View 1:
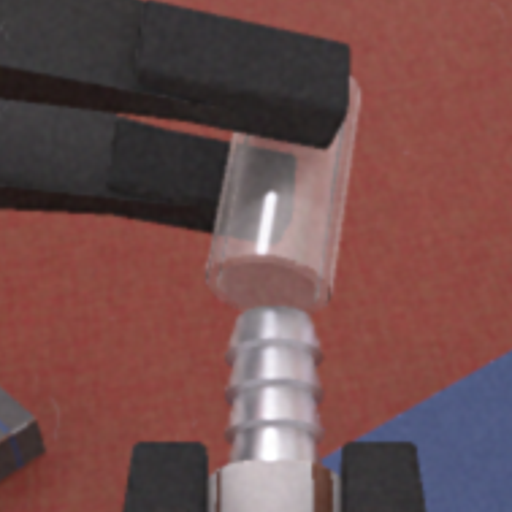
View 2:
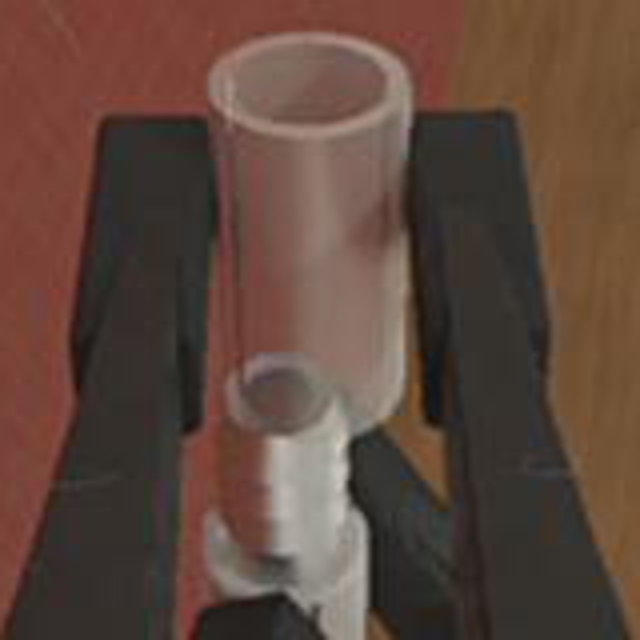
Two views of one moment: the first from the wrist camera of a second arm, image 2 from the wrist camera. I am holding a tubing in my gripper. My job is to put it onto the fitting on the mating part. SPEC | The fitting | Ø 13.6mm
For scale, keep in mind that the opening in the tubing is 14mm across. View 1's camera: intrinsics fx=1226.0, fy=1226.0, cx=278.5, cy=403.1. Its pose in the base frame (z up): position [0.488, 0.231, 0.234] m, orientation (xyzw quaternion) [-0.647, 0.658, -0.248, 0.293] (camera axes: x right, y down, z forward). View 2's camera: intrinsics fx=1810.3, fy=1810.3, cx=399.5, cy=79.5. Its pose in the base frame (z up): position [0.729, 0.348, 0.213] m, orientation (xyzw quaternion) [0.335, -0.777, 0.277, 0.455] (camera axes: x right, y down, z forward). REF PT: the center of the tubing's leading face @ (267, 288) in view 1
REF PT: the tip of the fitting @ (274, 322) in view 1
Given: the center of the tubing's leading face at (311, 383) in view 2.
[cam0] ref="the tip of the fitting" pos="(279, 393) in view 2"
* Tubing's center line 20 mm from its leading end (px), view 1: (288, 168)
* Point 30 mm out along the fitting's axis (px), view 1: (273, 139)
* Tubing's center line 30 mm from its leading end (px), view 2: (309, 119)
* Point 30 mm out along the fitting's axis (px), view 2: (272, 168)
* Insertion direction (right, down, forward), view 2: [-0.02, 0.77, 0.64]
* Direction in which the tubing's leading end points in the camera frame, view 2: [-0.02, 0.86, 0.52]
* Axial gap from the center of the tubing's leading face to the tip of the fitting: 3.5 mm
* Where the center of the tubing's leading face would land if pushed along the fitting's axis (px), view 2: (311, 406)
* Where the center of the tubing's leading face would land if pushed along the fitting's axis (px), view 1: (267, 311)
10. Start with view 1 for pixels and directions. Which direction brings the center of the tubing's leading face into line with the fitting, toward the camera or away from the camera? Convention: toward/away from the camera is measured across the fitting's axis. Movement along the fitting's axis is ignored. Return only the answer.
Away
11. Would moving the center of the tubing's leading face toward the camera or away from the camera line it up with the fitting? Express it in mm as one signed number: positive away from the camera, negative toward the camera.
3.5
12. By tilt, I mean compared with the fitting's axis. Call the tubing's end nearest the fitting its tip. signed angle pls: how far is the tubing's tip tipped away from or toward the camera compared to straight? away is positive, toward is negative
-2°
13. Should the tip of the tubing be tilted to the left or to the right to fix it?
The tip should be tilted to the right.
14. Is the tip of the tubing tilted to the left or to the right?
The tip is tilted to the left.
